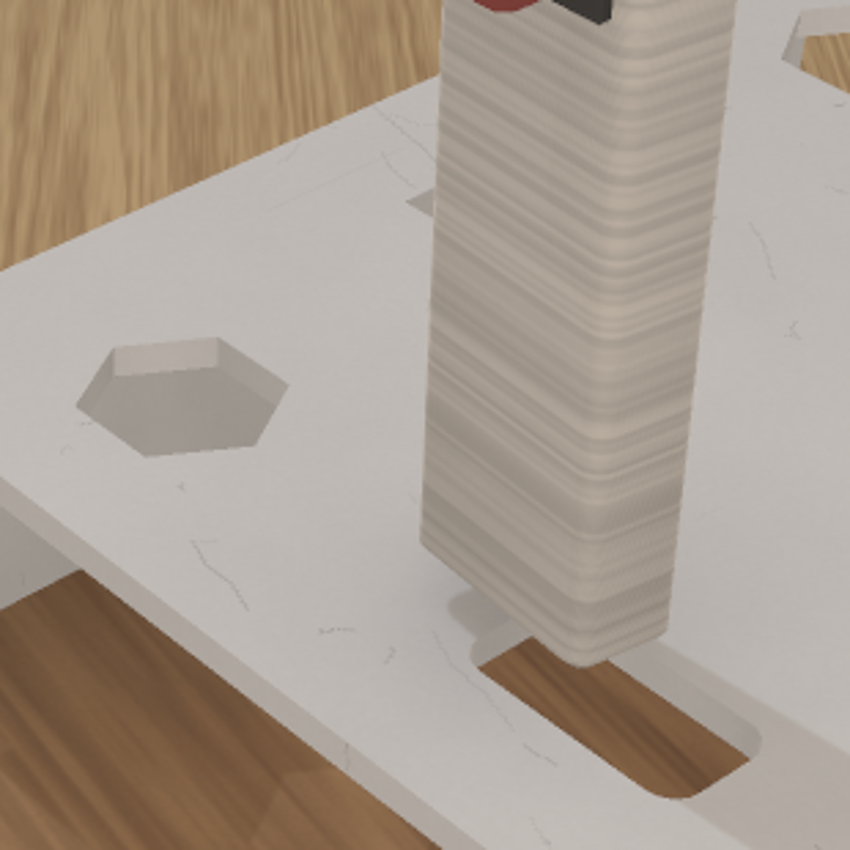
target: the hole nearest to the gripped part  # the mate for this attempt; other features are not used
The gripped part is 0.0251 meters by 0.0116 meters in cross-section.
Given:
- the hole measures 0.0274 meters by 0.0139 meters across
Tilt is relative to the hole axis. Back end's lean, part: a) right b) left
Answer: b
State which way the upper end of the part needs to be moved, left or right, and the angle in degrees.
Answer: Right, 2 degrees
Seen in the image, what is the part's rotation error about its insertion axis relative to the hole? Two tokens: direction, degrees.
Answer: clockwise 8
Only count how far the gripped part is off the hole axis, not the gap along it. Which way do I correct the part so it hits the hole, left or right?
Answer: right
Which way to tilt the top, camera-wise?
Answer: Toward the camera.
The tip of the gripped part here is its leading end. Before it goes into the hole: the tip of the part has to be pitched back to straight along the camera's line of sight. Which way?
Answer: Away from the lens
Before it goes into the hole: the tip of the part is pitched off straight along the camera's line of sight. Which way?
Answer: Toward the lens
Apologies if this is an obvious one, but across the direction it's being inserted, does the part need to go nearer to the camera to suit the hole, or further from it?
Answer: nearer
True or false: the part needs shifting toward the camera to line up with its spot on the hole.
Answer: True
